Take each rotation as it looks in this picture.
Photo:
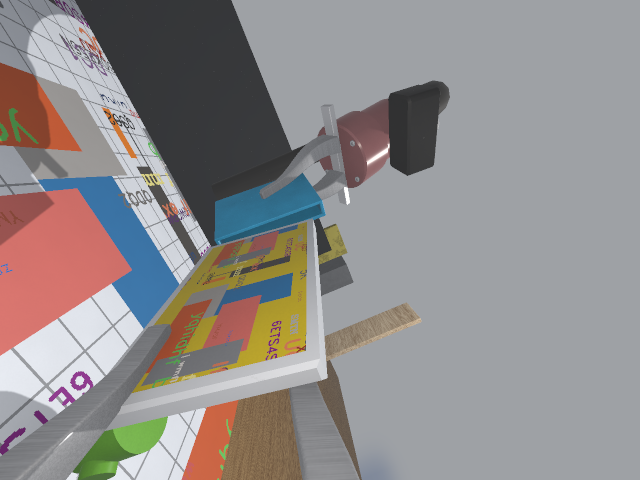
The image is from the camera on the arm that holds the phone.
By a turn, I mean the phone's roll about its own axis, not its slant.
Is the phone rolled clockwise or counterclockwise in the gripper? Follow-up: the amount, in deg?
counterclockwise, 15 degrees
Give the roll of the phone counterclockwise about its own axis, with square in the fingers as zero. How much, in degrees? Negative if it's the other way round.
15
